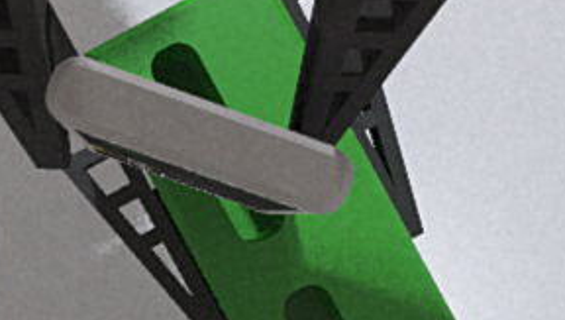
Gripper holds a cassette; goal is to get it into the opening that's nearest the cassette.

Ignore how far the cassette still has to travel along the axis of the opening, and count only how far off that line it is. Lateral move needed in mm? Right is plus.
6 mm

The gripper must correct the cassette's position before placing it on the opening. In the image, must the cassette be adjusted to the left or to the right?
To the right

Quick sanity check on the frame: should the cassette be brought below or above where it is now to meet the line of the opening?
Above

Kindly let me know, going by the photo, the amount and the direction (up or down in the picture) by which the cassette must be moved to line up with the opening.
Up, 4 mm

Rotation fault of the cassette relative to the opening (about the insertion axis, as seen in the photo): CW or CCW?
CCW

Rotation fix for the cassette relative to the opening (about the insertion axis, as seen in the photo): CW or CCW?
CW

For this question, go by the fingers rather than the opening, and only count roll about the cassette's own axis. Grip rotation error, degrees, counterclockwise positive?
-20°

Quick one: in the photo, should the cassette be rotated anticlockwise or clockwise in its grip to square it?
It should be rotated anticlockwise in its grip.

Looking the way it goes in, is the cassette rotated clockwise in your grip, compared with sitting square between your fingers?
Yes
